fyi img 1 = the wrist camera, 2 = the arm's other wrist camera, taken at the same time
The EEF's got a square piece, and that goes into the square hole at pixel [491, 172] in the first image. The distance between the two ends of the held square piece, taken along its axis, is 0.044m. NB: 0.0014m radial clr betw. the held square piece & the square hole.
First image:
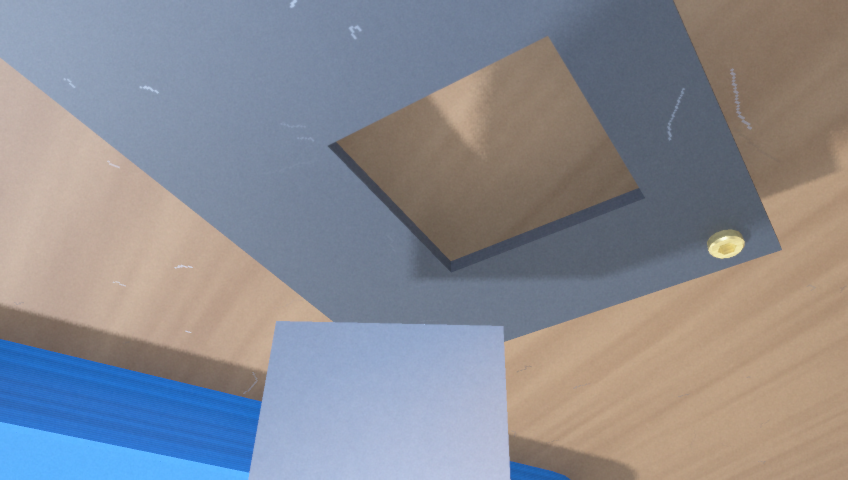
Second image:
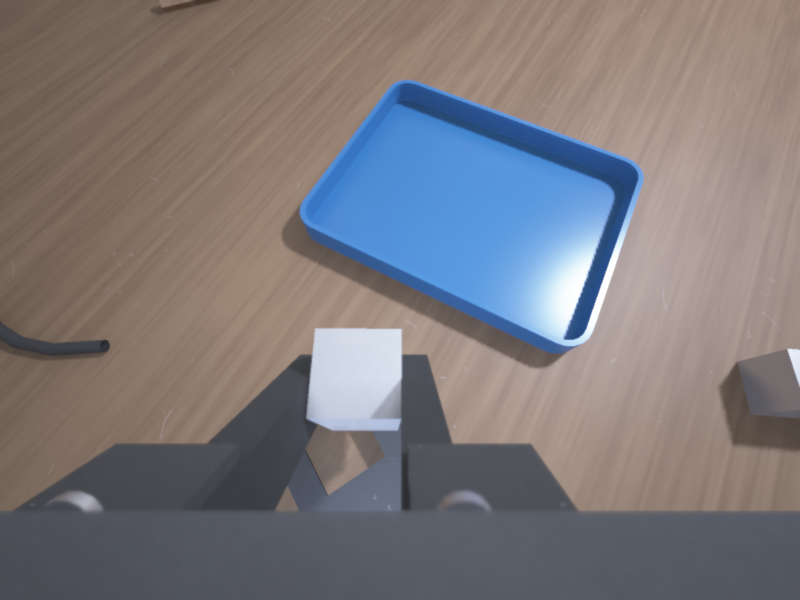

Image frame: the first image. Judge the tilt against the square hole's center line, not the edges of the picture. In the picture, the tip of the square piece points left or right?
right

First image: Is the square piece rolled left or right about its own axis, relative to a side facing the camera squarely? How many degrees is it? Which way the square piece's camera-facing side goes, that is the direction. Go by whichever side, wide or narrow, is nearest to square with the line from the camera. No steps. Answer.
left, 3°

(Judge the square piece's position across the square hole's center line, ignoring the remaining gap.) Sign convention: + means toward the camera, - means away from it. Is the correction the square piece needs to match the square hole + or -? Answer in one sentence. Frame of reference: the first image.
The correction is +.

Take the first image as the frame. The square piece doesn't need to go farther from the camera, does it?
No, it doesn't.

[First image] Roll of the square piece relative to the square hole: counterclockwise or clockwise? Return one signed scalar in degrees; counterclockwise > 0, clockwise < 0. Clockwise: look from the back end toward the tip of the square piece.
-32

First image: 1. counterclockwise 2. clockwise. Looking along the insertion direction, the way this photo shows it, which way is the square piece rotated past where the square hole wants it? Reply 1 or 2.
2
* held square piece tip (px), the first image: (392, 379)
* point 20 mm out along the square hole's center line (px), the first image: (504, 323)
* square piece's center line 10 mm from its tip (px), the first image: (387, 465)
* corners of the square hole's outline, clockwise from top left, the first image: (327, 145), (547, 35), (645, 198), (451, 272)
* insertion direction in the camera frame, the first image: [0.00, -0.76, 0.65]
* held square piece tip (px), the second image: (366, 397)
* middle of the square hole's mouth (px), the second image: (340, 444)
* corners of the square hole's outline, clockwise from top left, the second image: (296, 434), (353, 398), (385, 456), (327, 496)
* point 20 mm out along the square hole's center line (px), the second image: (331, 444)
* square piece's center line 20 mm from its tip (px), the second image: (362, 388)
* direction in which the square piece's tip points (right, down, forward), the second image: [-0.03, 0.40, 0.92]
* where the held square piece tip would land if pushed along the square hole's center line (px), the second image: (370, 402)
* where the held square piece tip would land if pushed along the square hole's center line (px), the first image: (396, 264)
